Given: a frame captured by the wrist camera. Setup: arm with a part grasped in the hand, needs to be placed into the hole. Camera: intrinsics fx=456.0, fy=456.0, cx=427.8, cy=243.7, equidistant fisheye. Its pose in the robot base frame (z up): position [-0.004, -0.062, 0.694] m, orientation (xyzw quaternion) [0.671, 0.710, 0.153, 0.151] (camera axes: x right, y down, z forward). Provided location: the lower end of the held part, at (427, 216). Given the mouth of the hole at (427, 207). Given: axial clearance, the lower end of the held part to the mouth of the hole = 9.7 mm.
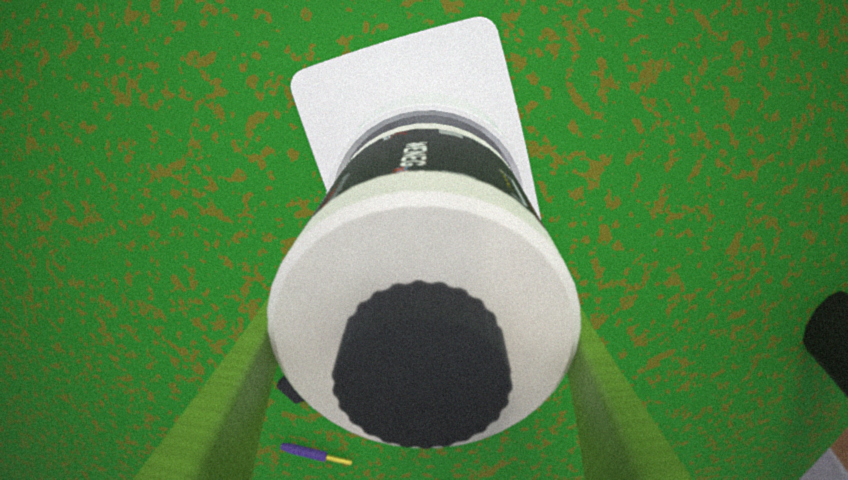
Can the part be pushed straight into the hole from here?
Yes. It's lined up and straight, so slide it straight in.
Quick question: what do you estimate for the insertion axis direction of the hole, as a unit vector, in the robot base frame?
[0.00, 0.00, -1.00]
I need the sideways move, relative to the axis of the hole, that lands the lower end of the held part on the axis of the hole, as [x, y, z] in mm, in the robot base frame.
[0.0, 0.1, 0.0]
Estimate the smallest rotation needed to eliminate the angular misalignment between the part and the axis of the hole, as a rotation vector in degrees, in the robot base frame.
[0, 0, 0]
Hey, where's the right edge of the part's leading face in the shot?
(515, 220)
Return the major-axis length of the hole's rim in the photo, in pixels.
181 px
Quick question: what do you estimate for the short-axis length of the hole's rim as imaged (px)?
170 px
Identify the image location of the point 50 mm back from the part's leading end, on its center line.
(424, 292)
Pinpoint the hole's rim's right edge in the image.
(518, 210)
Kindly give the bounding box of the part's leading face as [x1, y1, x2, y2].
[339, 129, 515, 293]
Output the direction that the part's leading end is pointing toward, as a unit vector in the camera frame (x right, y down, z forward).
[0.01, -0.42, 0.91]
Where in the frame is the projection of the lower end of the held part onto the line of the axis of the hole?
(427, 216)
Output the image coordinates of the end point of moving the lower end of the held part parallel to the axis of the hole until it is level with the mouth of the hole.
(427, 207)
